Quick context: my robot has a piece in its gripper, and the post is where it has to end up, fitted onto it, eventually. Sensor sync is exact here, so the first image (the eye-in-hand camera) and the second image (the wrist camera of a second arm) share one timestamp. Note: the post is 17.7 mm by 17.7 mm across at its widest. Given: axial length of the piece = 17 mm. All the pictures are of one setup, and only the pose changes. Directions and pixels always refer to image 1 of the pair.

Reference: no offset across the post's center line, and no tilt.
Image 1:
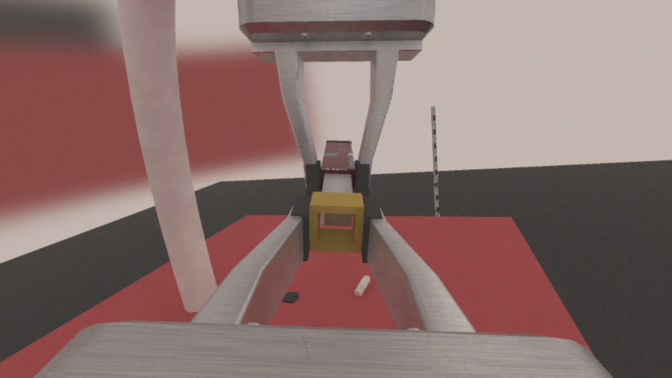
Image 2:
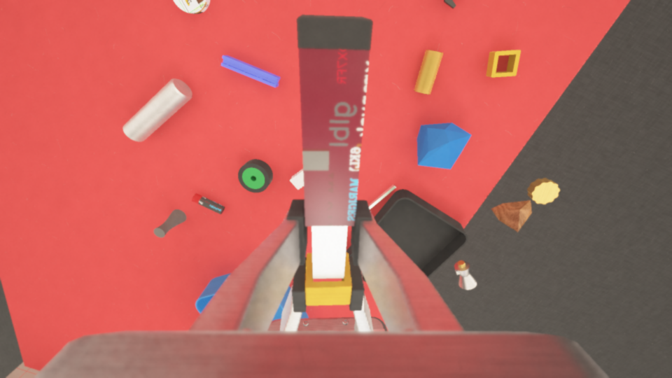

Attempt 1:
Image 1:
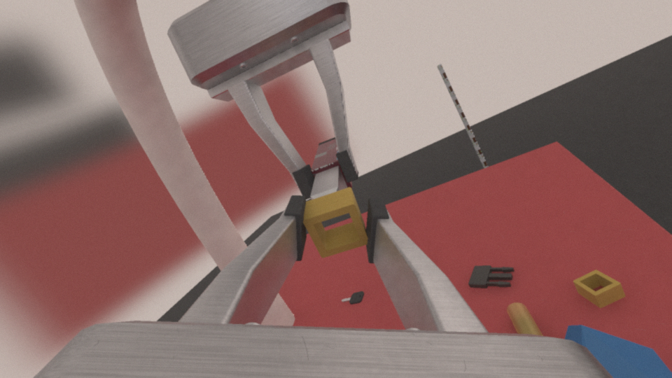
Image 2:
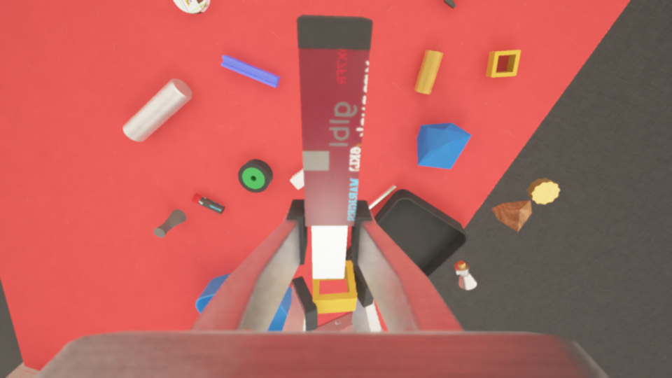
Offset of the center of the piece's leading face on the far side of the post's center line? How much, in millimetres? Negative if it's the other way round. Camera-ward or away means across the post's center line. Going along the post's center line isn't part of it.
-0.9
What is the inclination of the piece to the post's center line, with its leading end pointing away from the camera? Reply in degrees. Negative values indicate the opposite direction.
-7
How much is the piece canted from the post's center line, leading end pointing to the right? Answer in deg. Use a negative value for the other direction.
-5
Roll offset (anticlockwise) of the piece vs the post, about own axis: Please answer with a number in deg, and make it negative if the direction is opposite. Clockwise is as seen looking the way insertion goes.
-2
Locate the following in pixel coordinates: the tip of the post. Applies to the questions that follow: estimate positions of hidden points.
(329, 205)

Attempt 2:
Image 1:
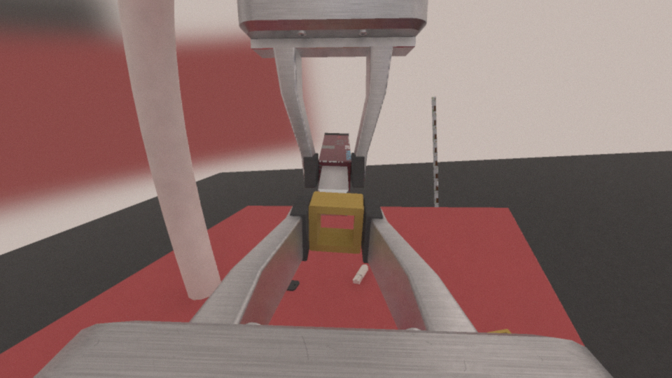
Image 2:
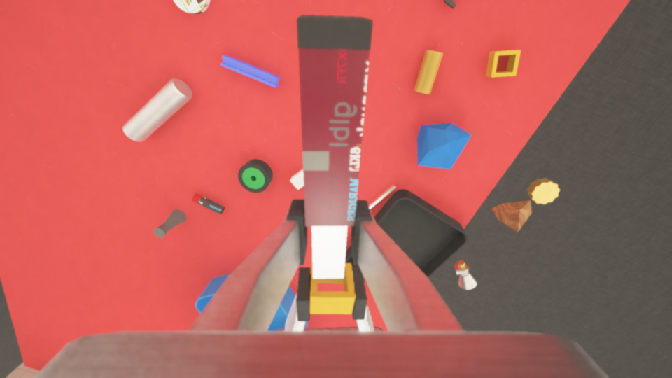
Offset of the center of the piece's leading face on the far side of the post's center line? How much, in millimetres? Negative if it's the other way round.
0.5
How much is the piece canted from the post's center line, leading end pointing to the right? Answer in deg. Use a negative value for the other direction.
3
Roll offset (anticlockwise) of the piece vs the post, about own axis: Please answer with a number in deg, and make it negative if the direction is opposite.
0
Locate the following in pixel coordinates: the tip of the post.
(332, 204)
